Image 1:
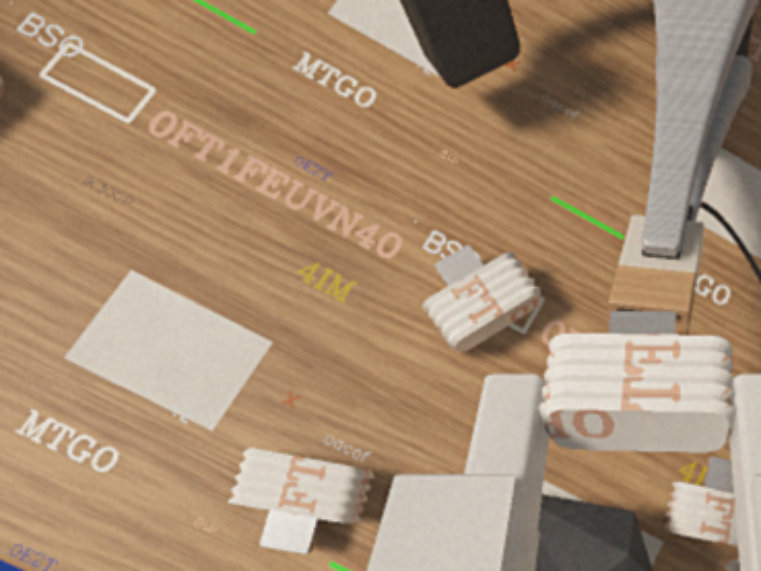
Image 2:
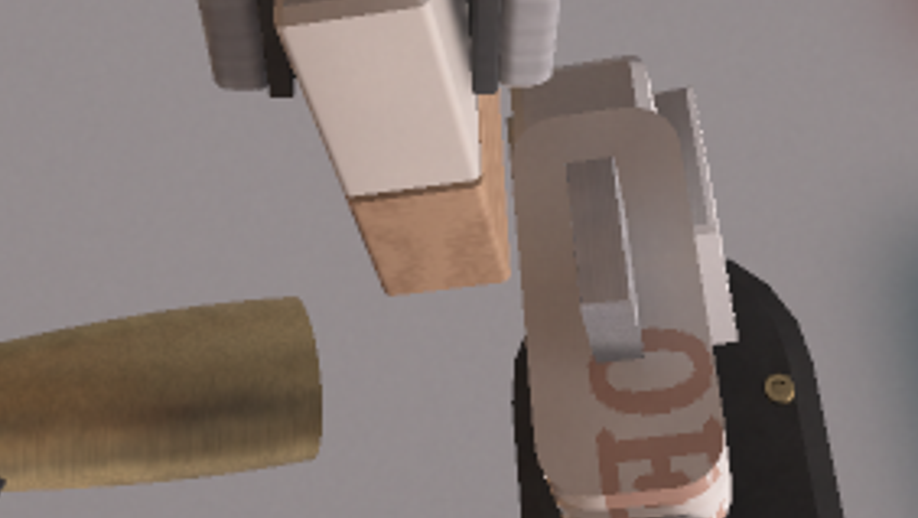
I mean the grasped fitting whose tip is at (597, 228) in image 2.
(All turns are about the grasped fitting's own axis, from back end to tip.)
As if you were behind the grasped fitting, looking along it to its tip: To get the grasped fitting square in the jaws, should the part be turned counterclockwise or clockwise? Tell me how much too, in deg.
0°

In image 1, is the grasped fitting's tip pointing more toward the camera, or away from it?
away
